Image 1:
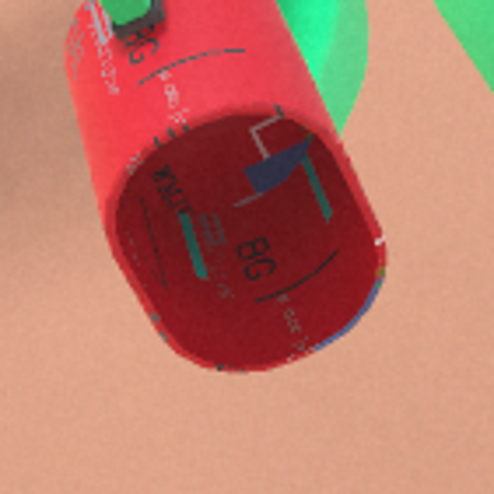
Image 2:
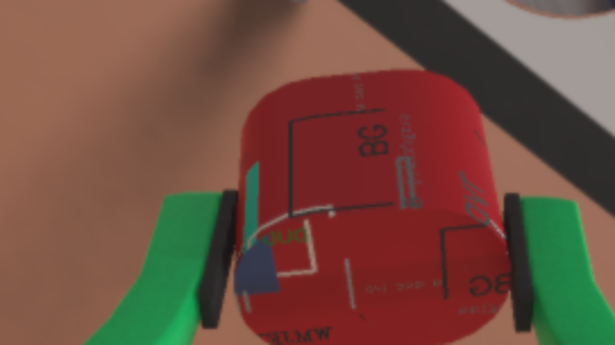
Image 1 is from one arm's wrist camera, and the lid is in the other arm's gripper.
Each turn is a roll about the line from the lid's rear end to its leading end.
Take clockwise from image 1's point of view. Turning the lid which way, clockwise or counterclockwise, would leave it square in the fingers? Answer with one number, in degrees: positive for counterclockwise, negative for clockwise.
+5

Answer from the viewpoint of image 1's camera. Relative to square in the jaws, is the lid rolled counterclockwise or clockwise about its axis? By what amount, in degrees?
Clockwise, 5°

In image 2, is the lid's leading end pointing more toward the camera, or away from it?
Away

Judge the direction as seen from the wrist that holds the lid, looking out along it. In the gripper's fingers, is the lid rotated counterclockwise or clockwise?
Counterclockwise

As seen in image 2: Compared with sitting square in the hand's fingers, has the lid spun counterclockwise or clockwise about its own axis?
Counterclockwise
